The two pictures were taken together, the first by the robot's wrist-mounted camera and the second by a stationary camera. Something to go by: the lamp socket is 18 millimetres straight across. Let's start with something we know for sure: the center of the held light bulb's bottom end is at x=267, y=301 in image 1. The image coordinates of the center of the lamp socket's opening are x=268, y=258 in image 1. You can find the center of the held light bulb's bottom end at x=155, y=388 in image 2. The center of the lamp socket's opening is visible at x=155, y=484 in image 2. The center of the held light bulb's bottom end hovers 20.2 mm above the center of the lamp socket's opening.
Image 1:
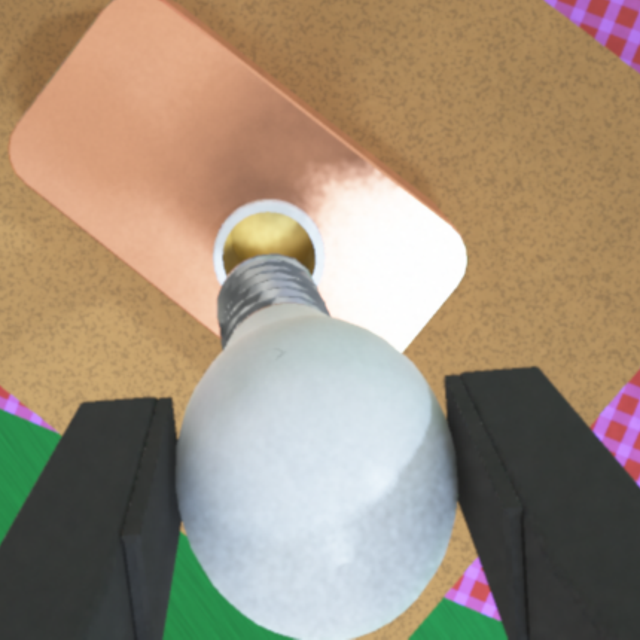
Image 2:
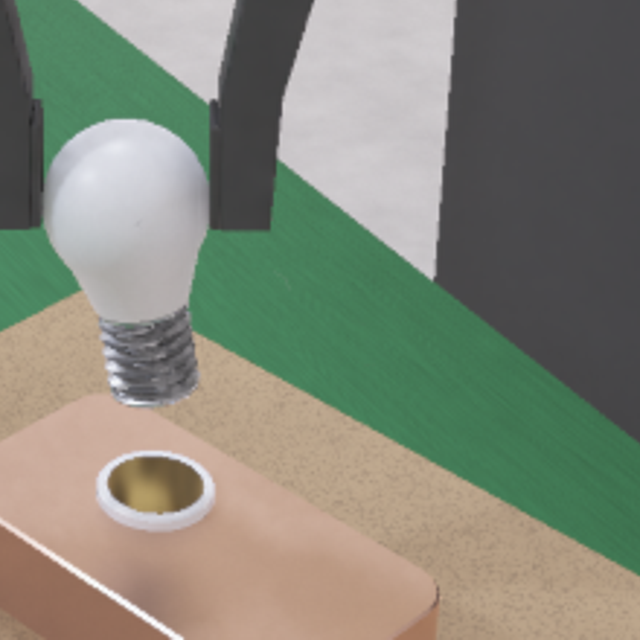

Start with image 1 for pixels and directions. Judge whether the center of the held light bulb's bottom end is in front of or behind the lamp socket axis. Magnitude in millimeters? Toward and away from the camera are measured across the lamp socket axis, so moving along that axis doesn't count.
0.4 mm behind

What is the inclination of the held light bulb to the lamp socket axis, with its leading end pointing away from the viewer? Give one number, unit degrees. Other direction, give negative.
-5

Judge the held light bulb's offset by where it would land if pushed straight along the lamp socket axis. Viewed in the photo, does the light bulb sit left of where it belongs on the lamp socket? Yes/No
No
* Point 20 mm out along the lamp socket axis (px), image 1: x=263, y=297
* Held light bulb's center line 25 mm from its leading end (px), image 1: x=295, y=398
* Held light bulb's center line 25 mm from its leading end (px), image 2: x=135, y=260
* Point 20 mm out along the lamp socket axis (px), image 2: x=158, y=391
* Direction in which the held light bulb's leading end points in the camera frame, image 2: [0.16, 0.96, 0.22]
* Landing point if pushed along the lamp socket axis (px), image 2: x=152, y=482
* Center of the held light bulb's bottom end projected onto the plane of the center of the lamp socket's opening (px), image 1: x=272, y=260
